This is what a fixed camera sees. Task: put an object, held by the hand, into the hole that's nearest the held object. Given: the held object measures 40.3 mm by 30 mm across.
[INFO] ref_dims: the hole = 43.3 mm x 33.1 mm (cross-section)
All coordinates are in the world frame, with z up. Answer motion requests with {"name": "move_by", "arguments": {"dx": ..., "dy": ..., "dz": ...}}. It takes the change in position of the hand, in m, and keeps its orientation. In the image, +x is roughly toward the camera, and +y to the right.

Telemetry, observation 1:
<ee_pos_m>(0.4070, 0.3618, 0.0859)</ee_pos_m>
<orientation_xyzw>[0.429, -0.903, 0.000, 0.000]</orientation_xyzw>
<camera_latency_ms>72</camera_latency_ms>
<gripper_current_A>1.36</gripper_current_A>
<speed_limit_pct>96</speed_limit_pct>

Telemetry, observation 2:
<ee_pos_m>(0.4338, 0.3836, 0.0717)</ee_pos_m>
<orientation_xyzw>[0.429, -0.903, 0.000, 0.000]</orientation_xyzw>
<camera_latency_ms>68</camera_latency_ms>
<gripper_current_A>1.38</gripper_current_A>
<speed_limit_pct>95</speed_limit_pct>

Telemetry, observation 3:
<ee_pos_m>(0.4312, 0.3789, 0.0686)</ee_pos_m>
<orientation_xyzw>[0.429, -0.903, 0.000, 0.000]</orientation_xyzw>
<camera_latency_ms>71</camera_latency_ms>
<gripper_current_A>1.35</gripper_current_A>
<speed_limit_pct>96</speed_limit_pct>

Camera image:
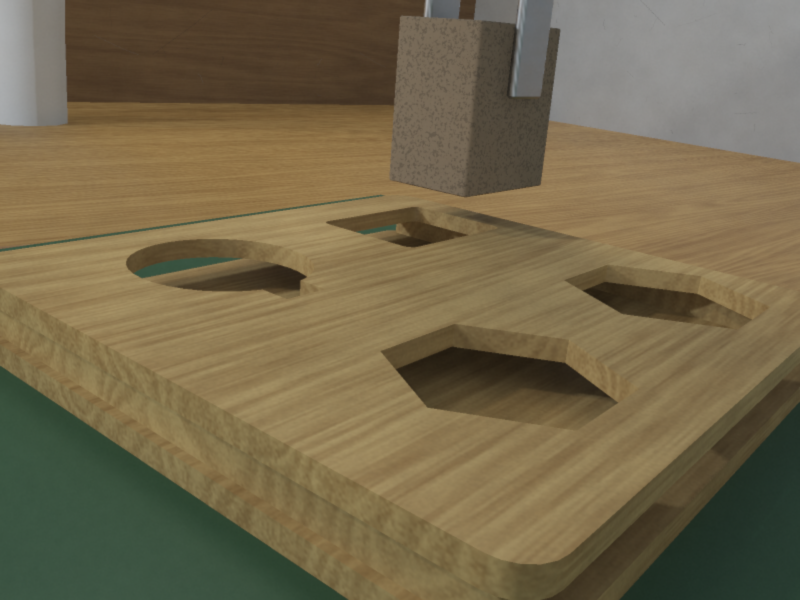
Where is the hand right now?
(0.4312, 0.3789, 0.0686)
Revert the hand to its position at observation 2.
{"name": "move_by", "arguments": {"dx": 0.0026, "dy": 0.0047, "dz": 0.0031}}
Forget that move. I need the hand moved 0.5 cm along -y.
{"name": "move_by", "arguments": {"dx": 0.0000, "dy": -0.0050, "dz": 0.0000}}
